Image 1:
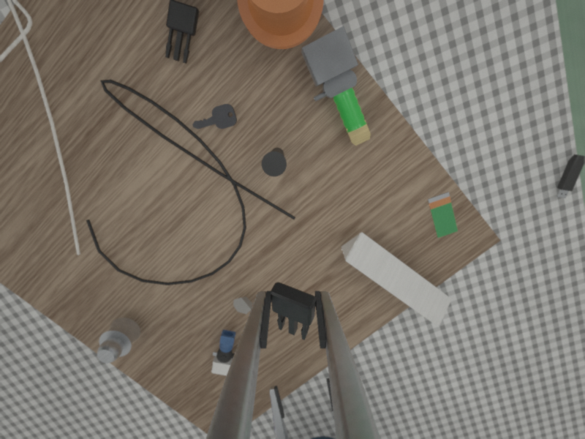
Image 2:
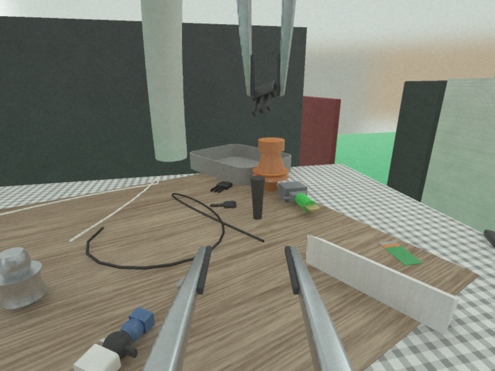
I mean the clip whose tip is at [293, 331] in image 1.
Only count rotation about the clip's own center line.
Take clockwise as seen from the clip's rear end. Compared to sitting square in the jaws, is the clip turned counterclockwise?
No

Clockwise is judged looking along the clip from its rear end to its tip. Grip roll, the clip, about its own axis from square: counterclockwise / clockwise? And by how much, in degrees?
Clockwise, 24°

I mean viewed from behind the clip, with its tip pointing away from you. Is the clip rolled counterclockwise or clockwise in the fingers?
Clockwise
